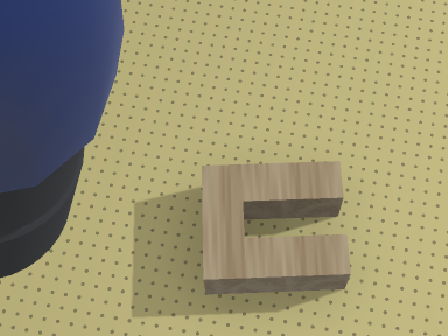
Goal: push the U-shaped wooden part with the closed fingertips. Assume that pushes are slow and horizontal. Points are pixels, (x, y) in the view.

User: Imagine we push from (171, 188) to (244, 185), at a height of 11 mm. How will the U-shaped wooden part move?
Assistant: It slides, and turns clockwise by about 30° (seen from above).
